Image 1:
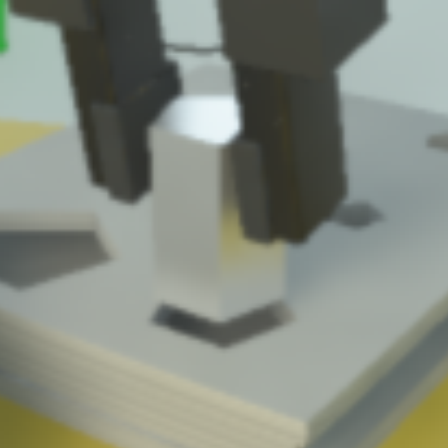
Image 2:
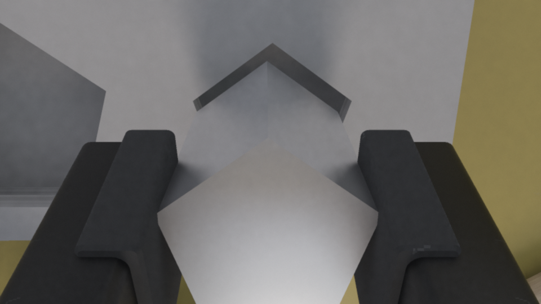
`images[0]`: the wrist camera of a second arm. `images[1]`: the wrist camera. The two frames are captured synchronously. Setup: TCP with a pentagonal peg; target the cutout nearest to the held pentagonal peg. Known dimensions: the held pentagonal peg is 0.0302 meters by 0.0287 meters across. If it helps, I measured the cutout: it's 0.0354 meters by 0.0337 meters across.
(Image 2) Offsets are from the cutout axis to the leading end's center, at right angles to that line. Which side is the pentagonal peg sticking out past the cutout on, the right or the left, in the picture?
left
